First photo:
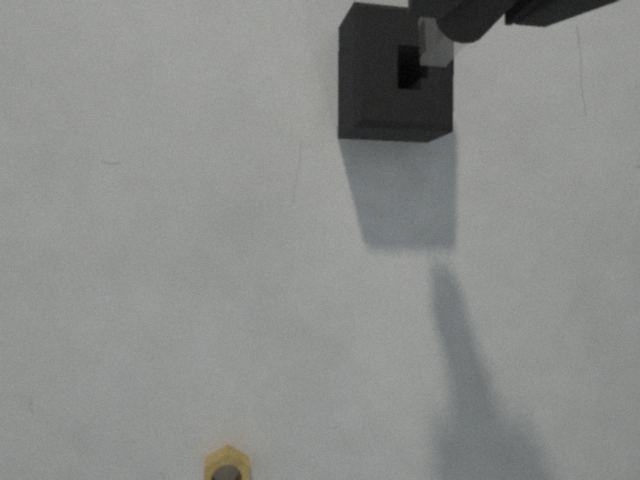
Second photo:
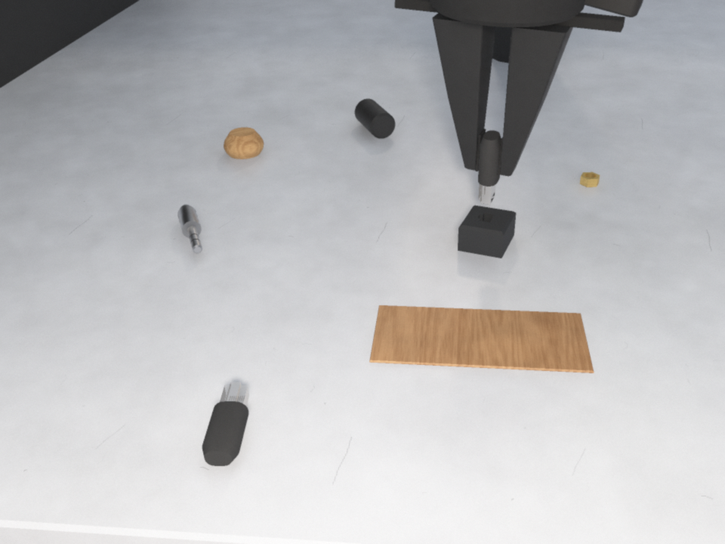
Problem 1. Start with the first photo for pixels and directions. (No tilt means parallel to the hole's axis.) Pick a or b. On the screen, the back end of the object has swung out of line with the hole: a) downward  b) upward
b
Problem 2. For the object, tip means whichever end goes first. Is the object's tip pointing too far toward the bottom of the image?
Yes
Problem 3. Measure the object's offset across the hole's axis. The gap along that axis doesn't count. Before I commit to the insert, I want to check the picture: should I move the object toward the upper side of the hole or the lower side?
Move it toward the lower side in the picture.
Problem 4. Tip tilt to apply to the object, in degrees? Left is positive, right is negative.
+1.8°
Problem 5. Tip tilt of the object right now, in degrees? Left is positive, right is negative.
-1.8°
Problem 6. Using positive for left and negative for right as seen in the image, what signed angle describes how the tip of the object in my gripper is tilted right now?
-1.8°
